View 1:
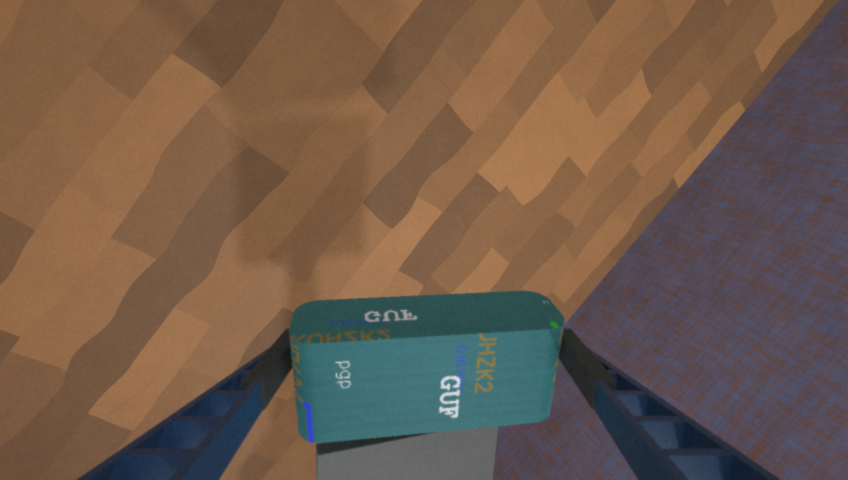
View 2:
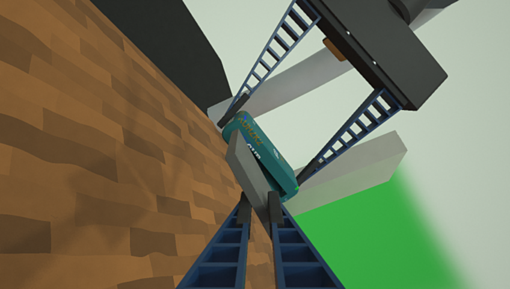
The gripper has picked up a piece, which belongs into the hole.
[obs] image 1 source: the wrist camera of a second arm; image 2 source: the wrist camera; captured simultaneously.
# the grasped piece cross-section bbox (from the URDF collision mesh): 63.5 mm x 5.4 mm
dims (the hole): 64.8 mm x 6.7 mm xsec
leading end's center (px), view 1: [412, 430]
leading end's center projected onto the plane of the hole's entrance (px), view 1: [412, 403]
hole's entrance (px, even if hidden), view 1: [430, 401]
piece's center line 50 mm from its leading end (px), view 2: [258, 191]
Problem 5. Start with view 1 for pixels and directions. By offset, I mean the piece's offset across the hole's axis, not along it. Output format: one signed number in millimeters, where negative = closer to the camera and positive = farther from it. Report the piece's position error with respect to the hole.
-1.2
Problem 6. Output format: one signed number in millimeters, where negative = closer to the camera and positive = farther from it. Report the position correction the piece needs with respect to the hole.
1.2
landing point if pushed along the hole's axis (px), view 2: [255, 161]
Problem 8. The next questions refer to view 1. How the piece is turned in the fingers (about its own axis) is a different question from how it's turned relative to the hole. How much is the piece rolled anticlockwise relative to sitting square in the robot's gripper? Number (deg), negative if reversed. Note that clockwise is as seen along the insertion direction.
27
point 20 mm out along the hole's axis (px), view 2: [260, 177]
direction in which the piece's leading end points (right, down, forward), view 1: [0.05, -0.96, -0.26]
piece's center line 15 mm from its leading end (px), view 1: [410, 467]
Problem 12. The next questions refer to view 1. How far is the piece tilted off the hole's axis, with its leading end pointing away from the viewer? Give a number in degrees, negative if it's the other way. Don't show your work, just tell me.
6
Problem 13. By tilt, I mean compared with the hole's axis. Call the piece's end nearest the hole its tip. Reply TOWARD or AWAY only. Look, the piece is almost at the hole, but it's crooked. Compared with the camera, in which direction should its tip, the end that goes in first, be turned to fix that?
TOWARD
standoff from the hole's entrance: 11.8 mm
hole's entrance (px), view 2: [260, 167]
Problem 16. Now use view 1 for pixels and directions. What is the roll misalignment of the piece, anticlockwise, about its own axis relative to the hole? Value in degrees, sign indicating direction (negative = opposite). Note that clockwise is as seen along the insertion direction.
-10
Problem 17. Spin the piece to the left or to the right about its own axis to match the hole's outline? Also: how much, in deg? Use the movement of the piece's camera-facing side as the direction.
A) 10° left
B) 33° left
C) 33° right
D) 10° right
A
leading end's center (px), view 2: [255, 166]
